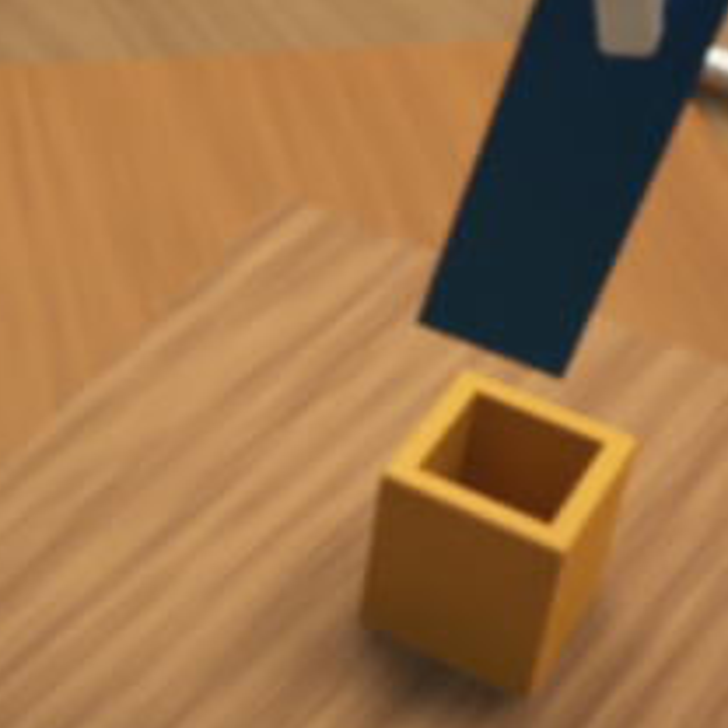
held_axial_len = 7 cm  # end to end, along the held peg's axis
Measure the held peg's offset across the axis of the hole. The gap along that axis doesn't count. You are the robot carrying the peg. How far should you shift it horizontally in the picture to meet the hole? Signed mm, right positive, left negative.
+4 mm
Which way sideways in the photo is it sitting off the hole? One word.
left
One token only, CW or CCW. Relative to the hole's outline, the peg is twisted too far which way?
CCW
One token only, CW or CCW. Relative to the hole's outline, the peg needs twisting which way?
CW
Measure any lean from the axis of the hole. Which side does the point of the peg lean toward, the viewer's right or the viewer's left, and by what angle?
The viewer's left, 8.3°
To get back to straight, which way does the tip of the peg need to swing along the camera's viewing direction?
Toward the camera
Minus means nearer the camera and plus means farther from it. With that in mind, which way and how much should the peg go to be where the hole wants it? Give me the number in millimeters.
+12 mm
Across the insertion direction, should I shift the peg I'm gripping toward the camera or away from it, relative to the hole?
I should shift it away from the camera.
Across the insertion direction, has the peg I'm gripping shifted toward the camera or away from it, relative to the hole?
It has shifted toward the camera.
